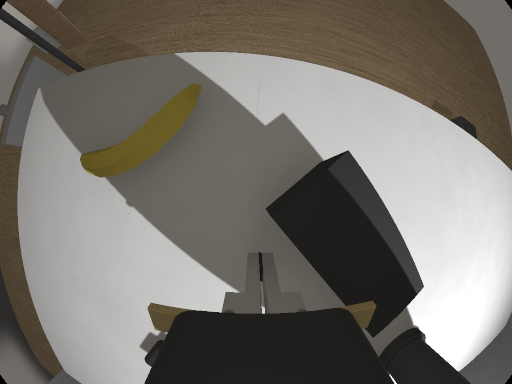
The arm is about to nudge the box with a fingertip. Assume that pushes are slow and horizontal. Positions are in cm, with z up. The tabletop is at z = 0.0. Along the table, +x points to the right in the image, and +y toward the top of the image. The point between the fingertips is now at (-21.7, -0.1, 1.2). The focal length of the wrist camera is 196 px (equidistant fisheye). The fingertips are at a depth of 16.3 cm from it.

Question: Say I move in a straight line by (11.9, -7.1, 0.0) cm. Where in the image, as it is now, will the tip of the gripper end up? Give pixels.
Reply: (367, 308)

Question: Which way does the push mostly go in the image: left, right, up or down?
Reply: right

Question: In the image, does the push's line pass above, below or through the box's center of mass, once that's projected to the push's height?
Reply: Below it

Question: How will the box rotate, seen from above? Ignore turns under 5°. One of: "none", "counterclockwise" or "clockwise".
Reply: counterclockwise

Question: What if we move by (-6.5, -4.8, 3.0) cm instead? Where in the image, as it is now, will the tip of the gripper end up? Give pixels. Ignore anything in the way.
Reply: (183, 318)
